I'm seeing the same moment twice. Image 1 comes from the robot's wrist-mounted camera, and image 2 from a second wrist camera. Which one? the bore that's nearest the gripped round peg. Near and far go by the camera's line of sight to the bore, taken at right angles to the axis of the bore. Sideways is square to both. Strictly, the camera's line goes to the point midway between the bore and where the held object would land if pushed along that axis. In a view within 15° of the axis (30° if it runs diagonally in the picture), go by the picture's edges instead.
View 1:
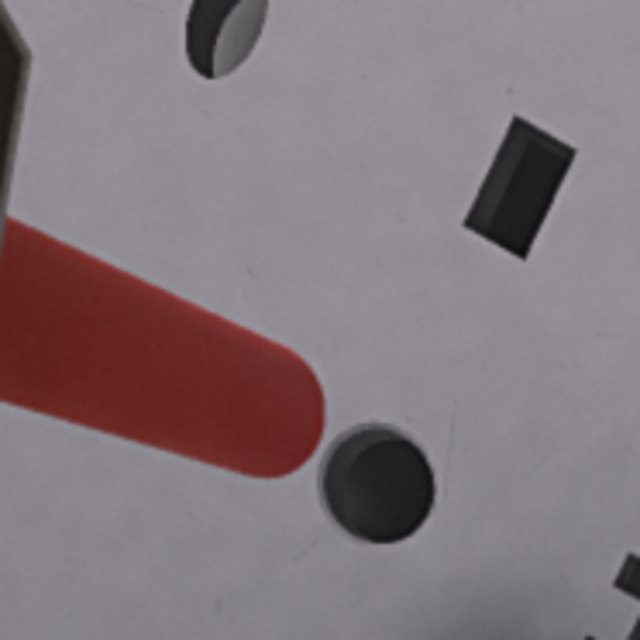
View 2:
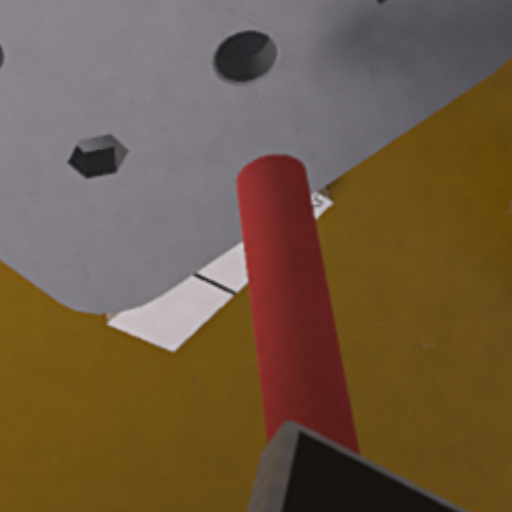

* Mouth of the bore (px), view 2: (246, 58)
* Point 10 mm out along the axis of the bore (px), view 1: (343, 470)

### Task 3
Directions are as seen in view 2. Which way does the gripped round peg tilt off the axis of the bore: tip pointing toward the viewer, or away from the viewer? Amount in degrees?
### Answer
Toward, 5 degrees

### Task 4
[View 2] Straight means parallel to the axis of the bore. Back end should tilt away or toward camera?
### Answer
toward
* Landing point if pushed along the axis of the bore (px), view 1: (377, 466)
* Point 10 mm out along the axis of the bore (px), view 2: (258, 97)
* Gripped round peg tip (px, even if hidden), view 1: (268, 412)

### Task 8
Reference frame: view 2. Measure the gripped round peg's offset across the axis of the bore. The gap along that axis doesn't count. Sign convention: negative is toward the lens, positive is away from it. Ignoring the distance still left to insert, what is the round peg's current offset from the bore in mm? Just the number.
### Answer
-1

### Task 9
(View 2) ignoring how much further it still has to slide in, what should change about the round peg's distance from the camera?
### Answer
make it farther
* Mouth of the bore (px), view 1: (377, 486)
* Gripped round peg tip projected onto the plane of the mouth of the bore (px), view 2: (237, 55)
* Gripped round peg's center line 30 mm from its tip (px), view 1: (16, 316)
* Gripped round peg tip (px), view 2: (271, 174)

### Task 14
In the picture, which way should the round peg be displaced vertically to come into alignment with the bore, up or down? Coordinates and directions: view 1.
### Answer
Down

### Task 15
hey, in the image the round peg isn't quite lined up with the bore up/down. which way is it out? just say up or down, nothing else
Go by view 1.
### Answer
up

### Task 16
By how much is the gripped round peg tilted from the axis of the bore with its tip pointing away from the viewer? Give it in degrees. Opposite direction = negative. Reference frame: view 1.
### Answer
-7
